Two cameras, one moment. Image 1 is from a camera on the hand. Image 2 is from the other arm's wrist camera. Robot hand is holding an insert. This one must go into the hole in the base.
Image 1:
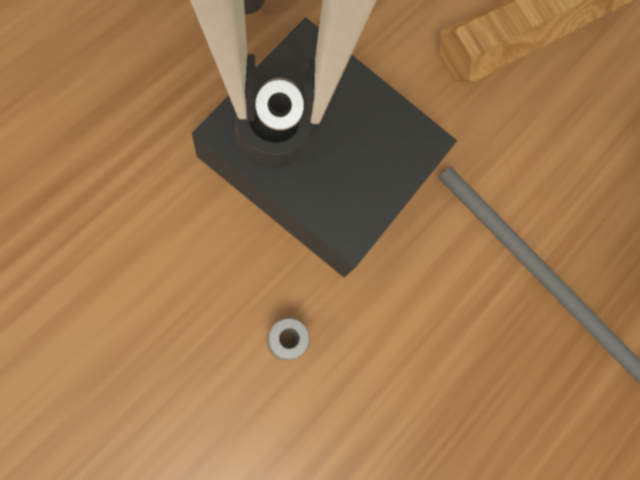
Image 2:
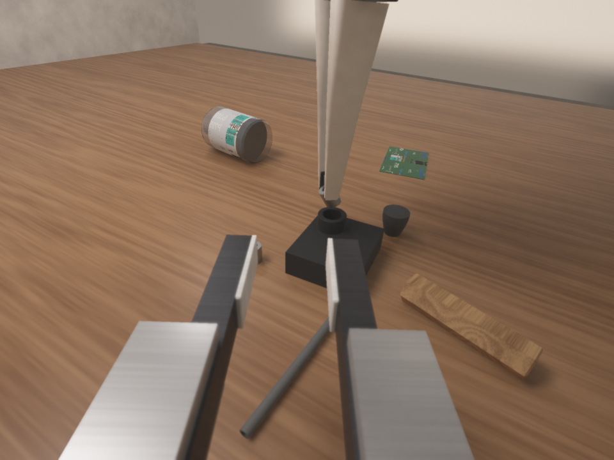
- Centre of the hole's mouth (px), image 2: (332, 214)
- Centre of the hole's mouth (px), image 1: (274, 117)
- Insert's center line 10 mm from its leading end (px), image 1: (279, 103)
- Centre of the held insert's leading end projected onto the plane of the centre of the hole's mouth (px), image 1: (277, 117)
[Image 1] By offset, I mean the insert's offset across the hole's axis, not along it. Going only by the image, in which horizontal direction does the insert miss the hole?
Rightward
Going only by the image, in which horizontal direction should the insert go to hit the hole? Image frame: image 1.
Leftward
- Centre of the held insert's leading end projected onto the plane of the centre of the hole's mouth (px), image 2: (332, 214)
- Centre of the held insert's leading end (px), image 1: (280, 101)
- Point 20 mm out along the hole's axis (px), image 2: (334, 192)
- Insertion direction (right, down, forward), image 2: [-0.05, 0.81, 0.58]
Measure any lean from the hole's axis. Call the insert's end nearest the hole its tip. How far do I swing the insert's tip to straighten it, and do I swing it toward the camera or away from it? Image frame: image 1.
30°, toward the camera
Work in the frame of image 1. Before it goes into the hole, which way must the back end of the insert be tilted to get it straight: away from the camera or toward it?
The back end must be tilted 30° away from the camera.
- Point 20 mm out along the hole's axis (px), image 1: (279, 86)
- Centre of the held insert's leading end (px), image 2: (334, 202)
